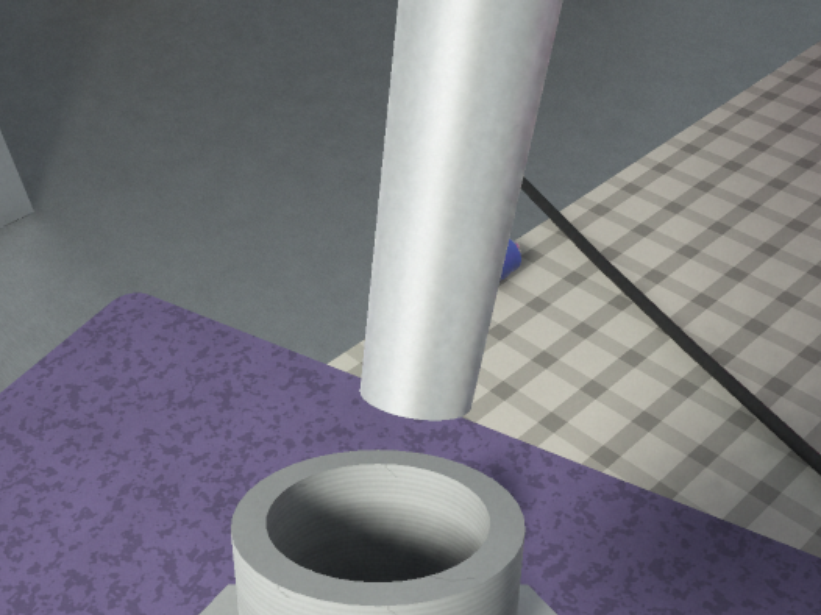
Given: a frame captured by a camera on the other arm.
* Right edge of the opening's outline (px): [489, 517]
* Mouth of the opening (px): [378, 516]
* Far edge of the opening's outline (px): [380, 464]
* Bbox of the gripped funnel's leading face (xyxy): [360, 377, 471, 420]
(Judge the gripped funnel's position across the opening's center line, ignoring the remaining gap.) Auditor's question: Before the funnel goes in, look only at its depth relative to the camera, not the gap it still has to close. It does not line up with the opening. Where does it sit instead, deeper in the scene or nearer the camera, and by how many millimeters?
Deeper in the scene, 5.6 mm
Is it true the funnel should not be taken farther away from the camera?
Yes
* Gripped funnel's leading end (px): [415, 397]
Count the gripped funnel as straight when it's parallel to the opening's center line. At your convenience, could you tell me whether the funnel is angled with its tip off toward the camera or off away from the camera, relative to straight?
Toward
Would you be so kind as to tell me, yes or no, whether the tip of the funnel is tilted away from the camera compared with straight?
No
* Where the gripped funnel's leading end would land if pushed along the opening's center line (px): [413, 486]
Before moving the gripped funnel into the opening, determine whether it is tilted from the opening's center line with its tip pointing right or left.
Left
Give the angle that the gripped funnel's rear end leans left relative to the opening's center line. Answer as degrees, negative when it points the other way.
-7.4
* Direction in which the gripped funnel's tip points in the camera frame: [-0.13, 0.90, 0.43]
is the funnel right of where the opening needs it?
yes
